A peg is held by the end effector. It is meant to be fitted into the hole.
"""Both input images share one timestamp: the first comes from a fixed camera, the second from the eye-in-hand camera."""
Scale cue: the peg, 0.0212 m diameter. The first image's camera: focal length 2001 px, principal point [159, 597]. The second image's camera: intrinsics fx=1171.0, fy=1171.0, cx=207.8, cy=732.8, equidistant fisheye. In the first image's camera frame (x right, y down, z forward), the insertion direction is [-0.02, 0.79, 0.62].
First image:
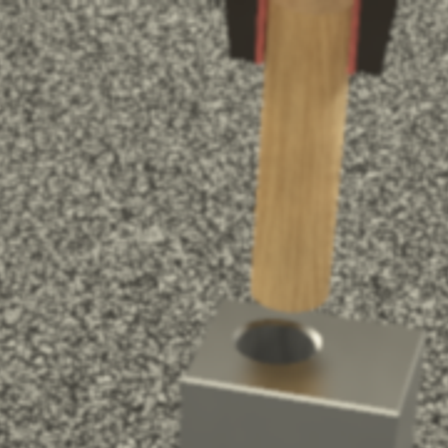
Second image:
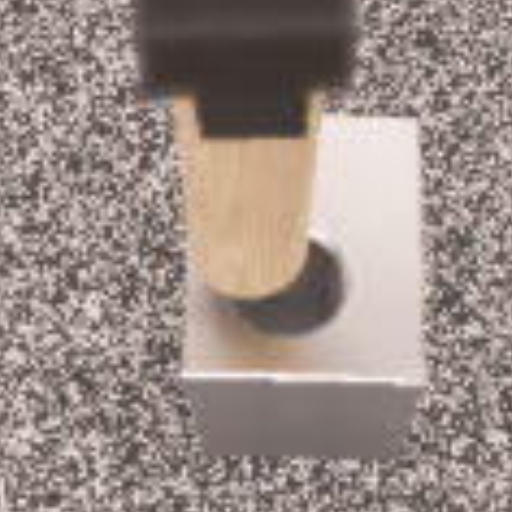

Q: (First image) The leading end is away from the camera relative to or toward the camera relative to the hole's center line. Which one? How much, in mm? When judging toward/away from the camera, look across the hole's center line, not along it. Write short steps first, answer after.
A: The first image: leading end at [289, 291], hole at [276, 341]
The second image: leading end at [248, 244], hole at [286, 279]
Let g be the gap along the axis, d the offset away from the first image's camera, and s the offset to the right in the first image
s ≈ 2.6 mm
In the first image it looks 13.7 mm out along the axis: 0.86 g + 0.51 d = 13.7
In the second image it looks -6.7 mm across the axis (right is positive): -0.99 d - 0.14 s = -6.7
Solving: g = 12.1 mm, d = 6.4 mm
Final answer: 6.4 mm away
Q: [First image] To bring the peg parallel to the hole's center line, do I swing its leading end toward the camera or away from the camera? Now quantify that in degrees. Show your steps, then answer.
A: If it were straight, the peg would be seen about 61° from end-on
It's seen about 58° from end-on
Its rear end leans 61 - 58 = 3° toward the camera, so its leading end points away from the camera
Final answer: 3 deg toward
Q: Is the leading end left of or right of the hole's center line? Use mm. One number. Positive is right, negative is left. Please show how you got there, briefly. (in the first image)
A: Leading end at [289, 291], hole at [276, 341]
Gap along the axis ≈ 12.1 mm
Pushed straight in, it lands at [287, 329]
Its miss has a component of 9.6 px right
Scale that way ≈ 3.66 px/mm
Offset = 9.6 / 3.66 = 2.6 mm
Final answer: 2.6
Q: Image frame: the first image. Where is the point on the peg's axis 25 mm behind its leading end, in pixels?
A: [296, 209]
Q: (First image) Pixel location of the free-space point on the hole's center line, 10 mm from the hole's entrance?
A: [278, 309]
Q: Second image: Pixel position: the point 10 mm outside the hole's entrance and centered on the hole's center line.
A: [285, 257]
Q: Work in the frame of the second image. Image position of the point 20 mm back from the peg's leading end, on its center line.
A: [248, 192]
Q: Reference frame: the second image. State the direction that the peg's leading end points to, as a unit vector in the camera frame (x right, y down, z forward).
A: [0.03, 0.04, 1.00]
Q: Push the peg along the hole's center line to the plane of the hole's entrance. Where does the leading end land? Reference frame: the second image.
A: [250, 272]
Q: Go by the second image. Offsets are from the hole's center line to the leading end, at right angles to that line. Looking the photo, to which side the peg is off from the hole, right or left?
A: Left
